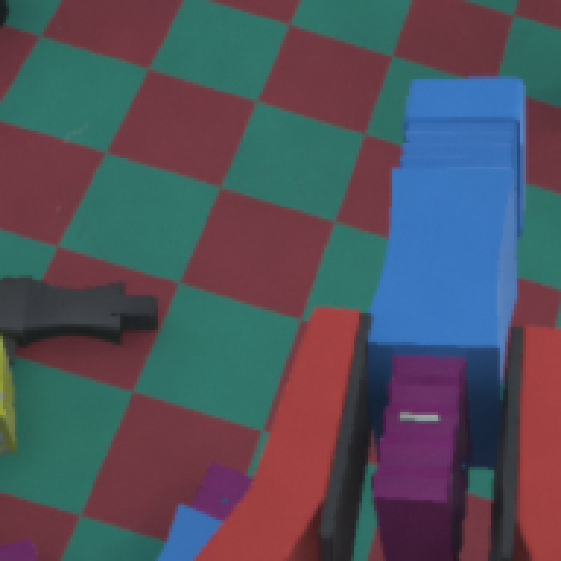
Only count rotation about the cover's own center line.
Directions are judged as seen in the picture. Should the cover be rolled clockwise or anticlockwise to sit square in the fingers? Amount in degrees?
clockwise, 6°
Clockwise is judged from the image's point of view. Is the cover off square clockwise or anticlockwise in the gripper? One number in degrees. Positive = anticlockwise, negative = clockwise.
6
